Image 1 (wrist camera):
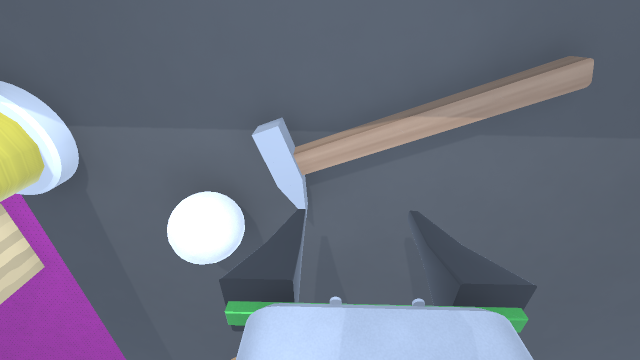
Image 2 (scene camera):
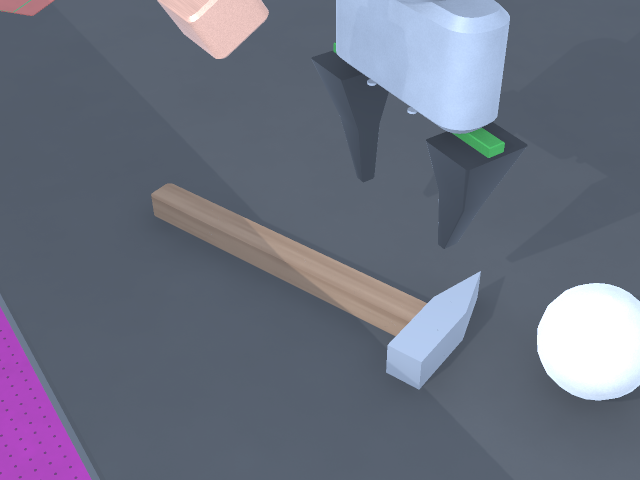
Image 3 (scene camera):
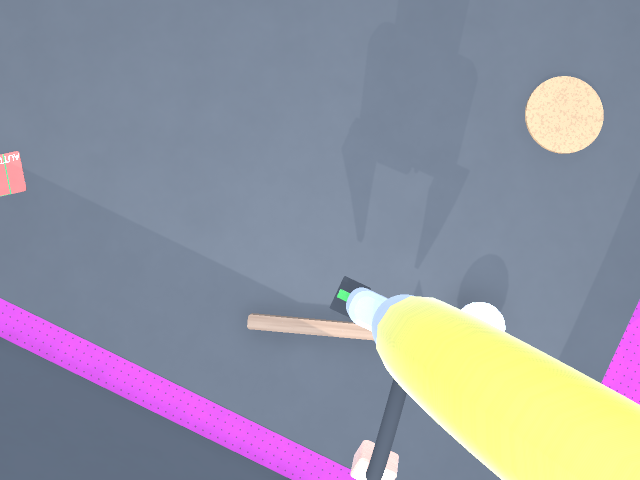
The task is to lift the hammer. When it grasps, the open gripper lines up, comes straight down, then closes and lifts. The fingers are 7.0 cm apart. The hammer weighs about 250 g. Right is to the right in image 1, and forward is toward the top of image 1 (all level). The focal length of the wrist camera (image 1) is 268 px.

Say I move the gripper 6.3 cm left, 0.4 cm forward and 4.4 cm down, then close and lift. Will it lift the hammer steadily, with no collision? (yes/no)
yes
